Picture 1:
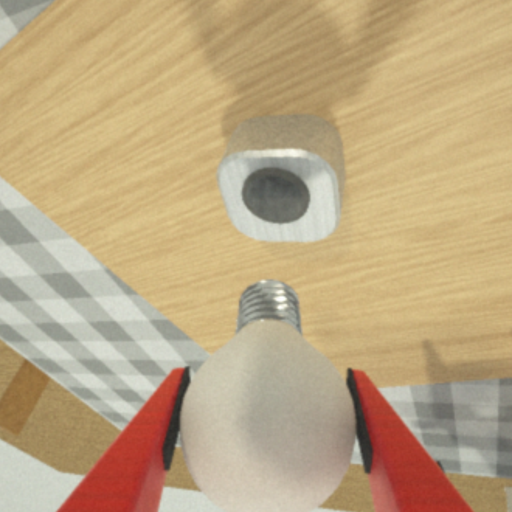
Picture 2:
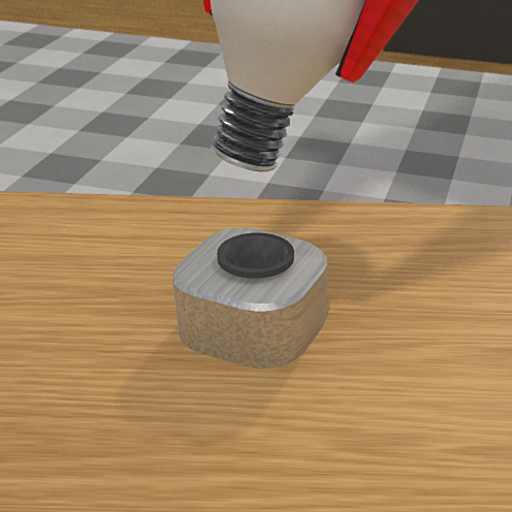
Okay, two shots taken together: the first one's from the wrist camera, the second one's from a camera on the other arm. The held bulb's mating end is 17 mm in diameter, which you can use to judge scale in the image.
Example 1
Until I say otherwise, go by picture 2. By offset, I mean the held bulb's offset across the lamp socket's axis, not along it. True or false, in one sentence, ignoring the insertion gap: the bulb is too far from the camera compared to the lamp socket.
False, it is not too far from the camera.

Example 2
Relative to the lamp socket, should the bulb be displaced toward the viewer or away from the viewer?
Away from the viewer

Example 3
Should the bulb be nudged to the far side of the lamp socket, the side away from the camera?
Yes

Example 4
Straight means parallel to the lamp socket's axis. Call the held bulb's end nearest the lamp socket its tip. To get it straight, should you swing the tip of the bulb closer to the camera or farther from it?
farther

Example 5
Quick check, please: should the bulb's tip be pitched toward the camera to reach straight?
No

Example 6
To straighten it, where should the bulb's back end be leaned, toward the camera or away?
It should be leaned toward the camera.

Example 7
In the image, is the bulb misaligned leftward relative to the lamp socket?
Yes

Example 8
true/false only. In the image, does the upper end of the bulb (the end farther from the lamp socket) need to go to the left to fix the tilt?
true

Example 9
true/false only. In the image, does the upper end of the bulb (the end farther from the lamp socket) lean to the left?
false

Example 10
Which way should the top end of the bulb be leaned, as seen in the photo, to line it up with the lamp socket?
Left
